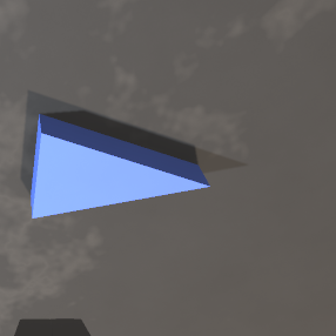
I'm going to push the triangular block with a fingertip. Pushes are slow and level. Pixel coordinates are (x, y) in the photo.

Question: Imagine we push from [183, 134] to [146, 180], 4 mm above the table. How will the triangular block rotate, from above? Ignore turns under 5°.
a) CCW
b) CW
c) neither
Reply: b
